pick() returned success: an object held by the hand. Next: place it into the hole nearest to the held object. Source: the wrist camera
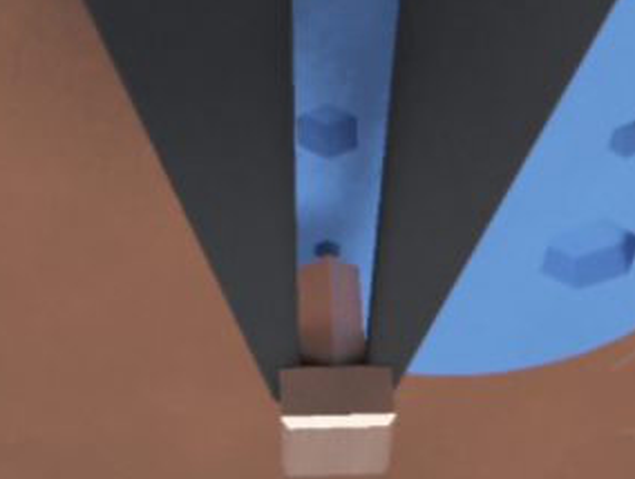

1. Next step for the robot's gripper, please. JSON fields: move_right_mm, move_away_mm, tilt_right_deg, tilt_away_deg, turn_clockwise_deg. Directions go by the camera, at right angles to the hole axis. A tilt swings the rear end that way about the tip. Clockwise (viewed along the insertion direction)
{"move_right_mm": -0.5, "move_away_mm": 6.2, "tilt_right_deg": -4, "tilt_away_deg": 0, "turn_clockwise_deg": -1}

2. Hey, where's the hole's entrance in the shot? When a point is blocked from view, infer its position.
x=327, y=133

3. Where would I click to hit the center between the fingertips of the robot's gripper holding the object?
x=331, y=382

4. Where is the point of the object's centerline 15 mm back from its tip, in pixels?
x=332, y=365

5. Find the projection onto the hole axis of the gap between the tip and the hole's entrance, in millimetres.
35 mm

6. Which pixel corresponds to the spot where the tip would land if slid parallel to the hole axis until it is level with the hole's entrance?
x=331, y=102
